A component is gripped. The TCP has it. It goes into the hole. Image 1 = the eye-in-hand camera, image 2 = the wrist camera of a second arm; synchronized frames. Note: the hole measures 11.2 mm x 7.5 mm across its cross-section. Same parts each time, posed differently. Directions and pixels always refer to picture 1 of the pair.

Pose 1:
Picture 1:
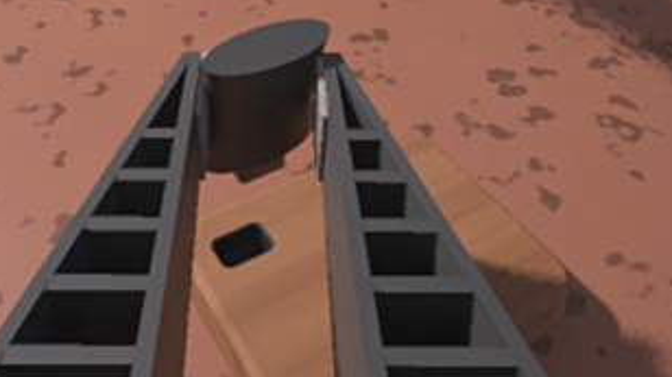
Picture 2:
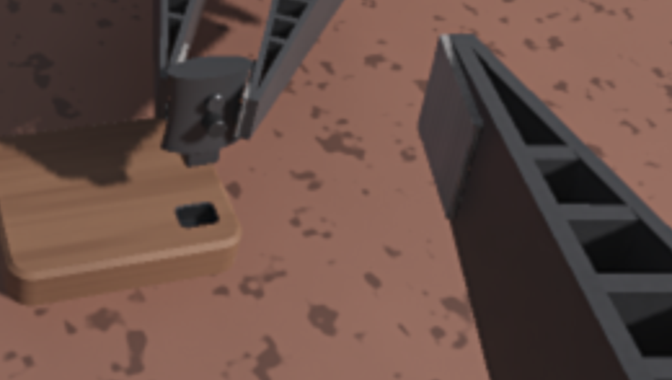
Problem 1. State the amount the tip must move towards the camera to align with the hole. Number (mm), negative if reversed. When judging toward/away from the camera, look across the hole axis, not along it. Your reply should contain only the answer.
0.5
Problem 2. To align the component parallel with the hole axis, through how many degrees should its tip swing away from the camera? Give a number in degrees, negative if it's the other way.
-6
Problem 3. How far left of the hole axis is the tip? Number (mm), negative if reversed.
-2.6
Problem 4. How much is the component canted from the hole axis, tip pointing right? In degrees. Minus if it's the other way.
-4
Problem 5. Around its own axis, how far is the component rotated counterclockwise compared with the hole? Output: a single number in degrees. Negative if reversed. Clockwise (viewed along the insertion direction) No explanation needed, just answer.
2
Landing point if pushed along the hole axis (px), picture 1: (255,242)

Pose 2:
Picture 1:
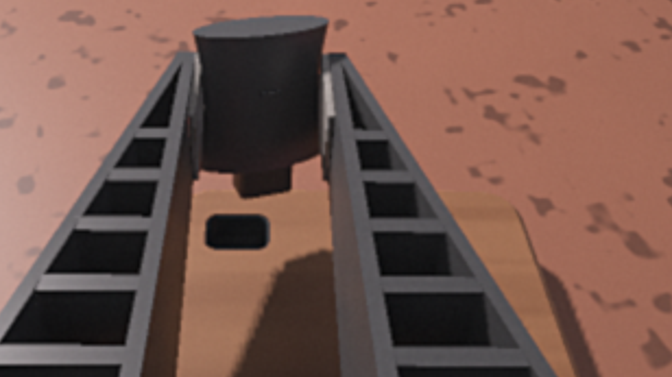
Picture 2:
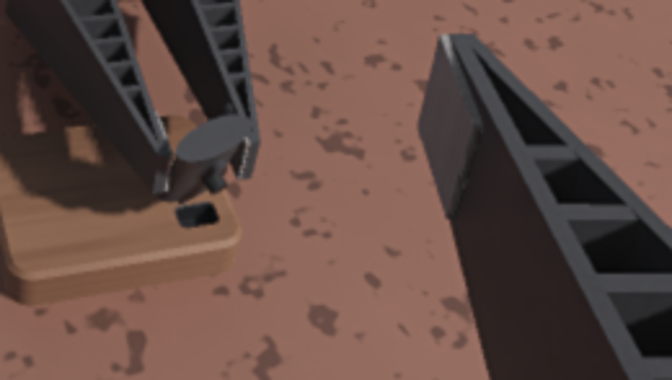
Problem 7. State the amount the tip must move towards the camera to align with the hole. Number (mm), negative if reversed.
0.1
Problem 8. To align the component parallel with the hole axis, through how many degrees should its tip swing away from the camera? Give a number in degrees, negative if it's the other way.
16
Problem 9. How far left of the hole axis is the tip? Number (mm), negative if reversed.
-4.6
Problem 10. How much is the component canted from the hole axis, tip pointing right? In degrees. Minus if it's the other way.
0
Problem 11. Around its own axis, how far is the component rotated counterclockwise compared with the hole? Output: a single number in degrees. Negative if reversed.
18
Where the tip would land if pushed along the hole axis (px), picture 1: (261,230)

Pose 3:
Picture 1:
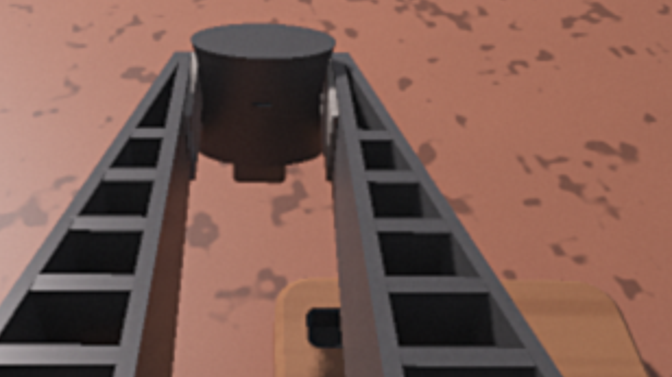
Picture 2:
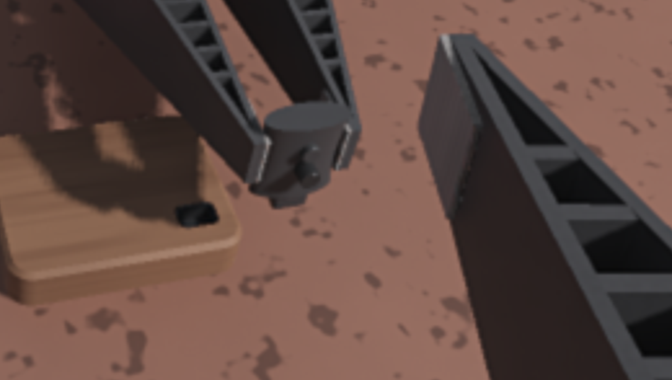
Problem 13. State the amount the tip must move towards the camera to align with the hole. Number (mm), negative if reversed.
15.8
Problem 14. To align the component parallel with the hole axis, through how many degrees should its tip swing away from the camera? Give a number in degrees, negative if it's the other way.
0
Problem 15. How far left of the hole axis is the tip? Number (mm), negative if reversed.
16.7
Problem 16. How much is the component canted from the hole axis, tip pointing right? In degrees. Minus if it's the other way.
-1
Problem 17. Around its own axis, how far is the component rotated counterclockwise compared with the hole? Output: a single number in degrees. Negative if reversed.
0
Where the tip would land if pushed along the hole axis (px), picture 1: (258,249)

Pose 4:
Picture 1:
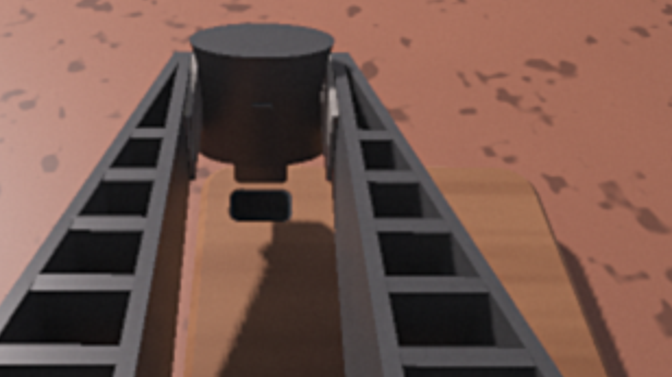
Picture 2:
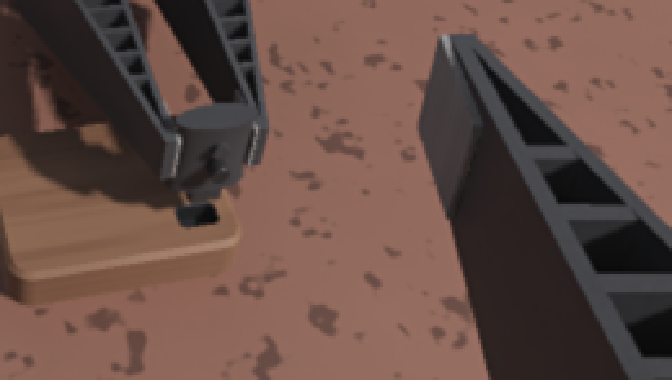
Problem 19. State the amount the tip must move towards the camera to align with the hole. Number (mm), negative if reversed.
0.0
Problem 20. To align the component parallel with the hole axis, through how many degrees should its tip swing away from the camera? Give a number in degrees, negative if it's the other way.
0
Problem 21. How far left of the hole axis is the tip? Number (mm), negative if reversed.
0.0
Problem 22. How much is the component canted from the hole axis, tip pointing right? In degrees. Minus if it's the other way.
0
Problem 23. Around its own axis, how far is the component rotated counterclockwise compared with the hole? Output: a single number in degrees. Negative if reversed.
0
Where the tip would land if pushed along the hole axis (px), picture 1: (260,204)

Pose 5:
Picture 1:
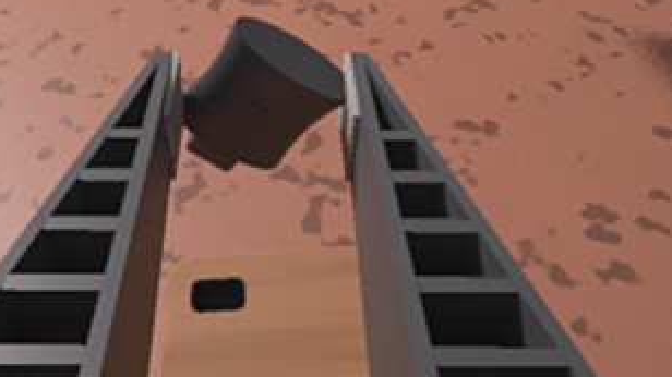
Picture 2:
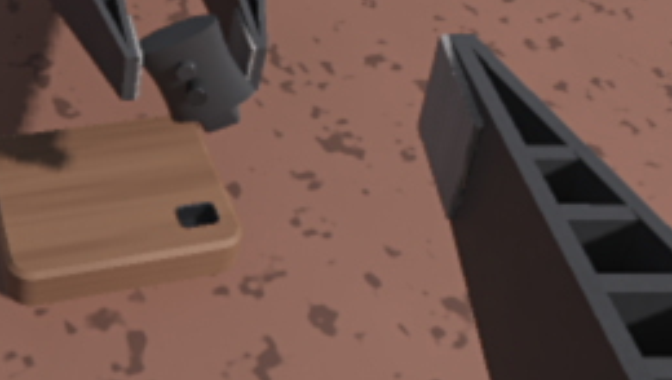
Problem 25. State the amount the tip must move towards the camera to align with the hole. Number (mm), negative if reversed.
3.7
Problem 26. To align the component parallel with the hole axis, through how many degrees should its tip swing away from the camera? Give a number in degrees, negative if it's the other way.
-15
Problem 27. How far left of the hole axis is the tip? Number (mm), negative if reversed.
-0.7
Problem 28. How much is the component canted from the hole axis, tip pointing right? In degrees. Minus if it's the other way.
-29
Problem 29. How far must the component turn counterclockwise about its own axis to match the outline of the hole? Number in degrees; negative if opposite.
16
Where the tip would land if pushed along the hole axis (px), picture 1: (220,279)
